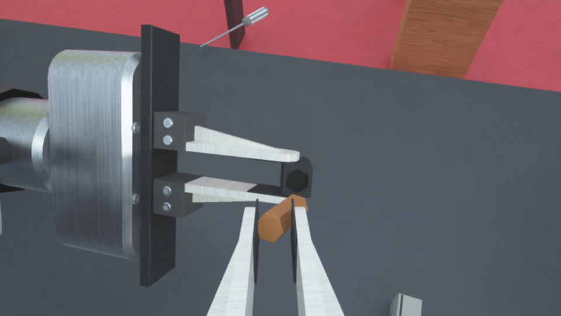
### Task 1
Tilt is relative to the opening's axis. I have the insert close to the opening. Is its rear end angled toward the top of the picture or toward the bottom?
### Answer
Top

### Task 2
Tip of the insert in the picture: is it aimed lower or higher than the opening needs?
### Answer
lower

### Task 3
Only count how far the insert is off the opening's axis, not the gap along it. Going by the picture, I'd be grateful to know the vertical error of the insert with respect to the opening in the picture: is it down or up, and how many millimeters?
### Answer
Down, 5 mm

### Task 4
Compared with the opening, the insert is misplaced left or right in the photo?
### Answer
Left

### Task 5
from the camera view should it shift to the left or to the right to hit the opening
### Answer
to the right

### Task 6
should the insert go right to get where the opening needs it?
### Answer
yes

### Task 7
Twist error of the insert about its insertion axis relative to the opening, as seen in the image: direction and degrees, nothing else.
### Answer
counterclockwise 22°

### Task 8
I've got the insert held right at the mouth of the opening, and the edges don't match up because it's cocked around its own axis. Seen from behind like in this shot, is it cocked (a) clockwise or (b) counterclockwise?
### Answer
b

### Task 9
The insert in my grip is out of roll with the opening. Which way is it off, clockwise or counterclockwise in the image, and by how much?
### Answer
Counterclockwise, by 22°.

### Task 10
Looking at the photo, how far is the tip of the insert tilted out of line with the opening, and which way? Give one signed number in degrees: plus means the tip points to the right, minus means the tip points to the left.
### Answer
21°
